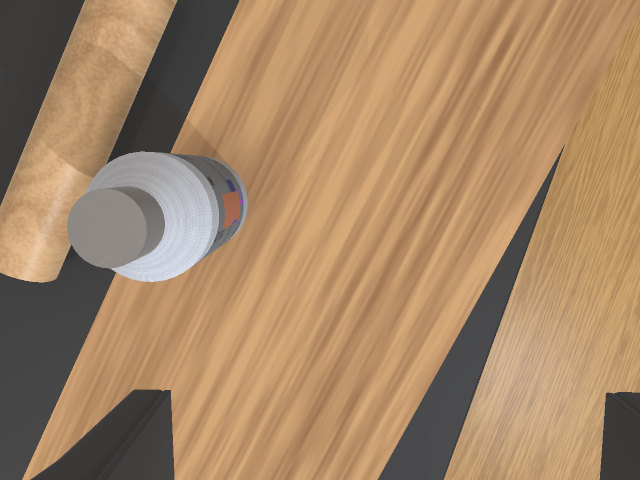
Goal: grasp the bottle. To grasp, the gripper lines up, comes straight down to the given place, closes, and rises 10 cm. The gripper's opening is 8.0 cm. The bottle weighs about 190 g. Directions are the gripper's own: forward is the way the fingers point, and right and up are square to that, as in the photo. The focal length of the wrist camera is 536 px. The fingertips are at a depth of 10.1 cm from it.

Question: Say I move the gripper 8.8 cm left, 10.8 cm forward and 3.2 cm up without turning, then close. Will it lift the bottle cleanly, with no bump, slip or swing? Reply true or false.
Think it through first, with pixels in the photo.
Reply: Open fingertips: (25, 222) and (232, 222)
Their height above the table: 11.8 cm
Way in: clear.
The fingers overlap it by 1.9 cm from their tips.
Width at the pads: 2.7 cm
Once gripped, the pads press on it head-on.
Weight: about 190 g
Center of mass: (173, 210), 0.0 cm horizontally from the middle of where it's gripped
The pads can hold that.
Answer: true
